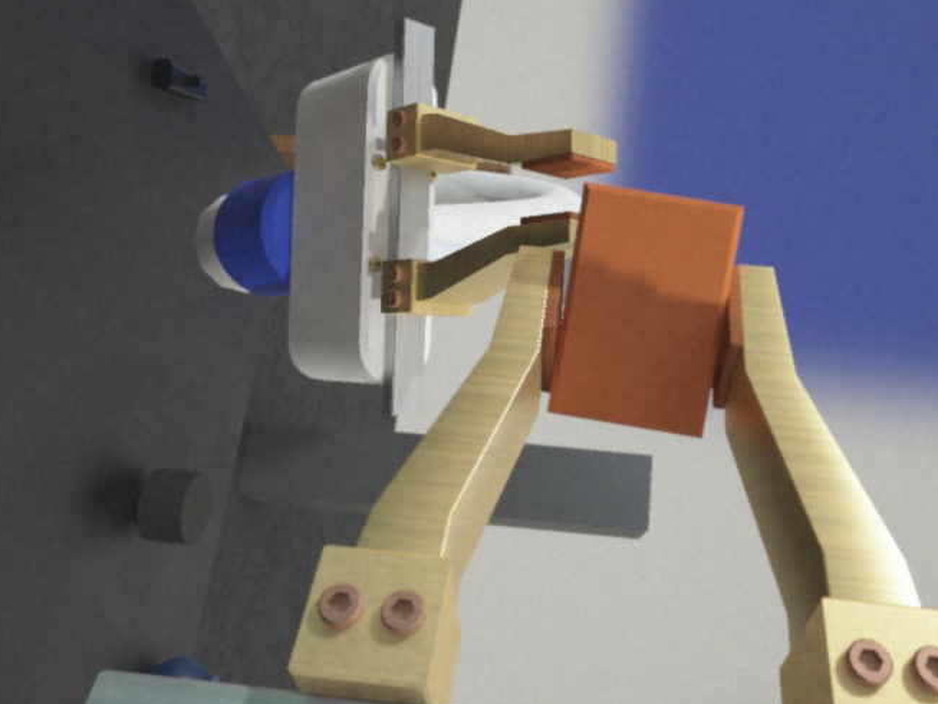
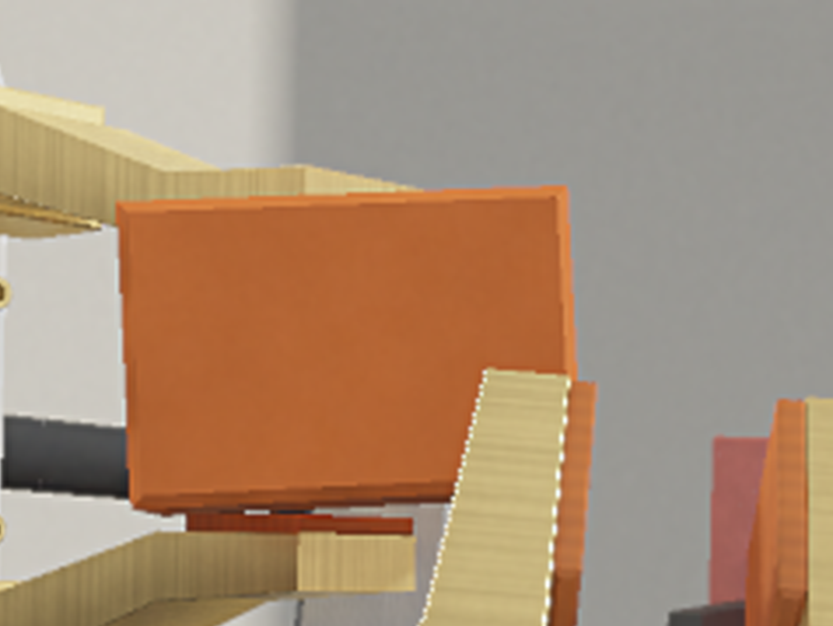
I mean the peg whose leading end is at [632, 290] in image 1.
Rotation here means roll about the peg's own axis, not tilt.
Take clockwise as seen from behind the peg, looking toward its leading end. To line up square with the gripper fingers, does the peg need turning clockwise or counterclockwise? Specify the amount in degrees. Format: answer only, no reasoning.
4 deg counterclockwise
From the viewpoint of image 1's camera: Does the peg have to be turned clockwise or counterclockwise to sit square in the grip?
Counterclockwise
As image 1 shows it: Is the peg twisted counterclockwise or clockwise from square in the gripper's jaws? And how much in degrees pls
4 deg clockwise
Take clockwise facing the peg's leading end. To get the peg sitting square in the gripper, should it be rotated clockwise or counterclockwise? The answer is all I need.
Clockwise
